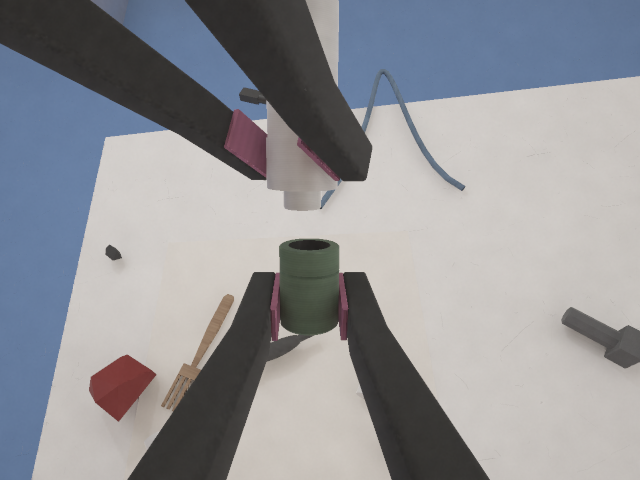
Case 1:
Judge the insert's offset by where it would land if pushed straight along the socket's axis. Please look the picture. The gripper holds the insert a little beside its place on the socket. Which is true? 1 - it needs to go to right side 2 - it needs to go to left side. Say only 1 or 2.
1

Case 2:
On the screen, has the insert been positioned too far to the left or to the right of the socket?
It has been positioned too far to the left.

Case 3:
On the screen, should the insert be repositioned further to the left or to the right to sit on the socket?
It should be repositioned further to the right.
